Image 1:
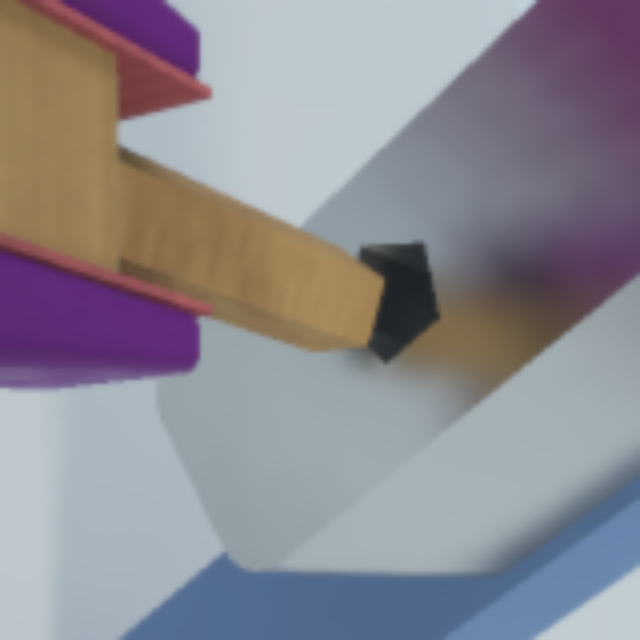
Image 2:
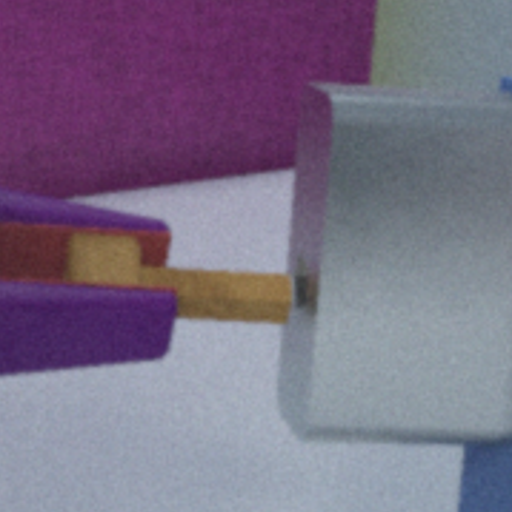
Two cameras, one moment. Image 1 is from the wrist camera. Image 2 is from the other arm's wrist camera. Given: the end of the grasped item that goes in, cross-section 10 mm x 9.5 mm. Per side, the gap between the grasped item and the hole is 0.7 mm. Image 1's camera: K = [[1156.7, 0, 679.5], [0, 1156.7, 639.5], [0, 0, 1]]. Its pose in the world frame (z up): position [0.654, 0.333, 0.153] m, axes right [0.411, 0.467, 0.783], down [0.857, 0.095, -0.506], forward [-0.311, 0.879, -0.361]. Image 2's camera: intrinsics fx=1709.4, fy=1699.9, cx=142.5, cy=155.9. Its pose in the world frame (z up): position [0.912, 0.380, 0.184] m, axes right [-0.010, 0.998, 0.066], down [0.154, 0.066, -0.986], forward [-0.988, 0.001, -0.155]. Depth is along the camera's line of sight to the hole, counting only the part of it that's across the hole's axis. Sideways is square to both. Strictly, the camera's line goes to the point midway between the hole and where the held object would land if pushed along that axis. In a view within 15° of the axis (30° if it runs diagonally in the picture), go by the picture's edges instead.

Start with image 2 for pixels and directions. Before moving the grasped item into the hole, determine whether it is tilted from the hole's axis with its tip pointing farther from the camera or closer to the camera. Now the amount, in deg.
closer, 2 degrees
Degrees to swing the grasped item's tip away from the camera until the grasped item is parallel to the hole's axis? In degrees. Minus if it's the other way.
2
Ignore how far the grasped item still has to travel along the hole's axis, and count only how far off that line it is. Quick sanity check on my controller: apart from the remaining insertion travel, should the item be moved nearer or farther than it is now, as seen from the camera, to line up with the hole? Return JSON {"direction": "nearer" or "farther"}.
{"direction": "nearer"}
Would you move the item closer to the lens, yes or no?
Yes
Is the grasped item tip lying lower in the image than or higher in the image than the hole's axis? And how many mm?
lower, 3.2 mm
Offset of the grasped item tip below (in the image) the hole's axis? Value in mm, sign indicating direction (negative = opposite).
3.2
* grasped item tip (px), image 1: (340, 304)
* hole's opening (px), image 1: (389, 298)
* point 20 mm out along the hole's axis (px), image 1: (227, 237)
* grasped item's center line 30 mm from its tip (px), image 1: (51, 189)
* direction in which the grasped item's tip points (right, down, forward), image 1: [0.40, 0.00, 0.92]
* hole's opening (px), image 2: (300, 282)
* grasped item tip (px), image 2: (286, 298)
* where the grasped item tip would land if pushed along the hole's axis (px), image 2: (297, 298)
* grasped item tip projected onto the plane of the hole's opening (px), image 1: (356, 309)
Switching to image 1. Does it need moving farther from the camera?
No.
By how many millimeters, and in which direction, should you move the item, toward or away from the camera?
3.4 mm toward the camera
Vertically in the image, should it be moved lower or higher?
Higher
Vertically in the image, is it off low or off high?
Low
